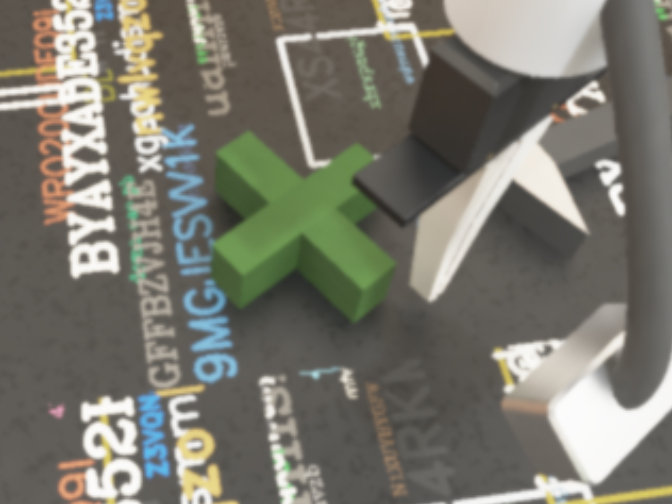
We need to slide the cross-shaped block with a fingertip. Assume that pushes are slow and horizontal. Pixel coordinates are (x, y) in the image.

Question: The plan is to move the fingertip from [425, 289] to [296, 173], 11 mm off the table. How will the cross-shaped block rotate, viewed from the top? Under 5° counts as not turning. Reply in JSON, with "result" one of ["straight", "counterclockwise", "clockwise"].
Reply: {"result": "counterclockwise"}
